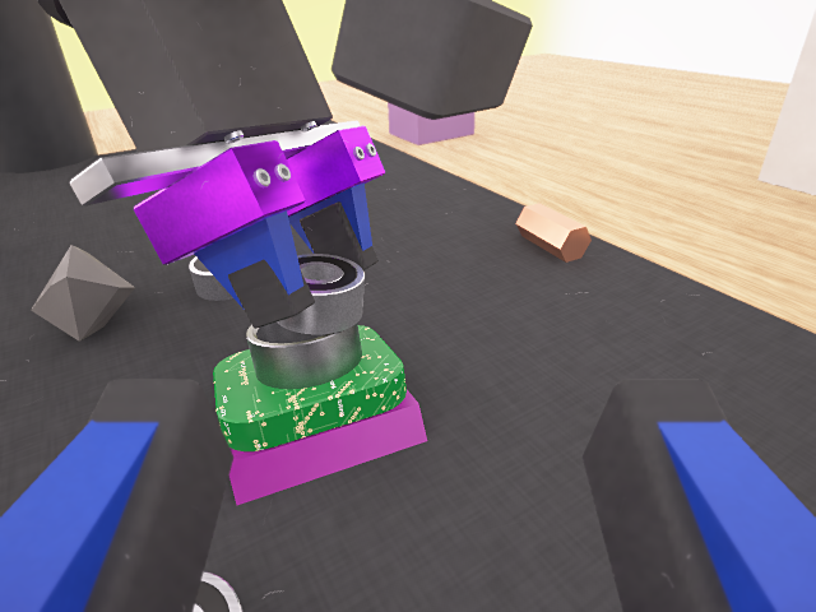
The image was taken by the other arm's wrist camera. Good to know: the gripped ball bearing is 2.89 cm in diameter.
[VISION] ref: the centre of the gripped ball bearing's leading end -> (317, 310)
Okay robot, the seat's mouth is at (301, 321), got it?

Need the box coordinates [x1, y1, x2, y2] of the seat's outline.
[255, 304, 346, 341]
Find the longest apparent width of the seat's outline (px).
92
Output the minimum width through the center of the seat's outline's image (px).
33
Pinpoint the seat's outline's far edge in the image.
(299, 306)
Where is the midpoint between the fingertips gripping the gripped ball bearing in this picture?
(322, 291)
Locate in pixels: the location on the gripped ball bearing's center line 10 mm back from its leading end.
(317, 282)
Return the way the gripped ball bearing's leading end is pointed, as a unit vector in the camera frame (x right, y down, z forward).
[-0.09, 0.87, 0.48]
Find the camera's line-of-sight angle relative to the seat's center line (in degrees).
69
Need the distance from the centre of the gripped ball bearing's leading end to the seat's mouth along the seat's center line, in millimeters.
3.5
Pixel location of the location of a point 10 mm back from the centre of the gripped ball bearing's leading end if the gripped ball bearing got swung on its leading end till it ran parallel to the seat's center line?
(312, 281)
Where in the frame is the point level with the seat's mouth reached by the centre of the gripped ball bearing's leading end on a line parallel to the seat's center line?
(319, 320)
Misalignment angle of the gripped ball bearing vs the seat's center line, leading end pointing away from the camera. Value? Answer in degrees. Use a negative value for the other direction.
10
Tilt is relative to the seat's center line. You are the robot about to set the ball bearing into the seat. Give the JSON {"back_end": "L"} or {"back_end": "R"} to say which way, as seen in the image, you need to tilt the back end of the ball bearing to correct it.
{"back_end": "L"}
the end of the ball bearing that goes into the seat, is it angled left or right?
left
